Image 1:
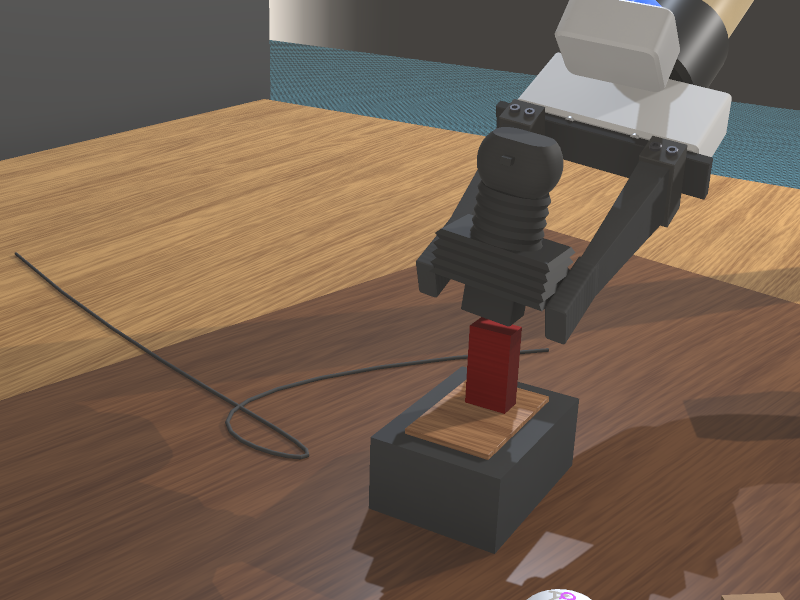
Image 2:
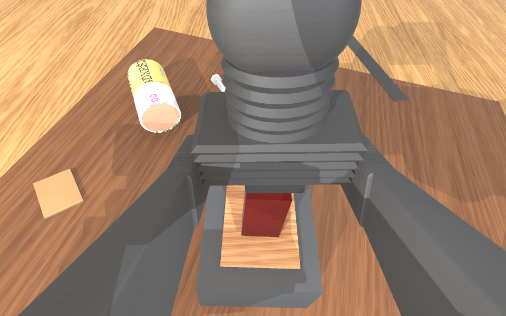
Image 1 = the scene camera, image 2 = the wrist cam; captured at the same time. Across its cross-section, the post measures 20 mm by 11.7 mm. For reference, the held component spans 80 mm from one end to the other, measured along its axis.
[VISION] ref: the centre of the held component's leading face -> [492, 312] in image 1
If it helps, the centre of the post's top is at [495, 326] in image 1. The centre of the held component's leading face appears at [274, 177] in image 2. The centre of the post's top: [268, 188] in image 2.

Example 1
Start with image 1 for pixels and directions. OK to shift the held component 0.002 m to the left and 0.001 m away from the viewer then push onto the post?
Not yet. That move goes the wrong way. Tilt the held component's rear end 6 deg to the left and 3 deg away from the viewer, pivoting on its bottom. Shift the held component 0.002 m to the right and 0.001 m away from the viewer. Then push it straight on.
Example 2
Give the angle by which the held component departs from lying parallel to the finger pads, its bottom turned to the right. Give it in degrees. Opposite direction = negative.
0
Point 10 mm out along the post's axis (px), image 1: [497, 305]
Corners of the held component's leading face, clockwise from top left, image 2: [246, 163], [300, 162], [304, 193], [245, 193]
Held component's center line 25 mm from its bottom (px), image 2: [275, 137]
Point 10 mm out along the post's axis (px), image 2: [271, 175]
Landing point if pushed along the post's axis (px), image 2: [272, 186]
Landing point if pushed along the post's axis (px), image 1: [491, 326]
